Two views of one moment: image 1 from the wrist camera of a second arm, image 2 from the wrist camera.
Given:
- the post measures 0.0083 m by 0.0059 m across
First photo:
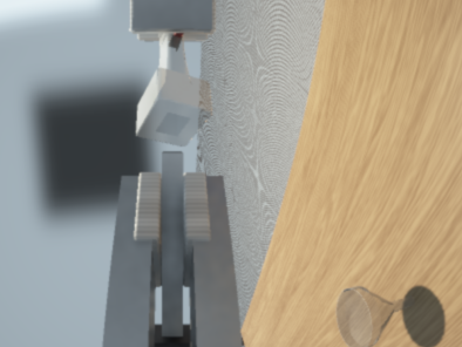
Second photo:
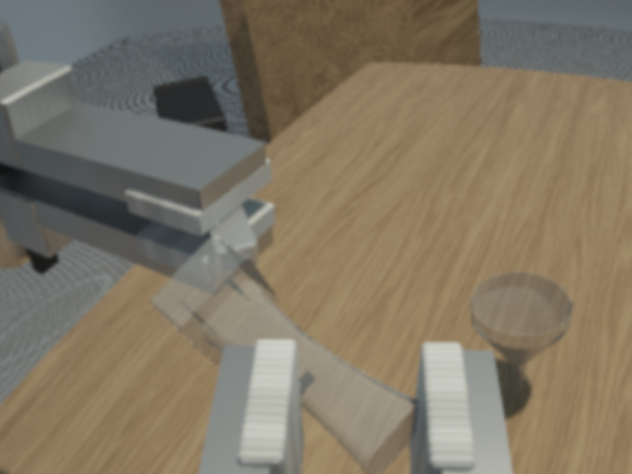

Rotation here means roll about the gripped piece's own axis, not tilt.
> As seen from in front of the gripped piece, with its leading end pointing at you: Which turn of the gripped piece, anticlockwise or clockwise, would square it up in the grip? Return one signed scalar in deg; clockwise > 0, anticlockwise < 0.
-24
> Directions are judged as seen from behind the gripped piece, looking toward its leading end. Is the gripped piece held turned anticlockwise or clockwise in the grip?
anticlockwise
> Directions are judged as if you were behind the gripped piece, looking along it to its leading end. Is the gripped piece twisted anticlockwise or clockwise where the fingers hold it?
anticlockwise
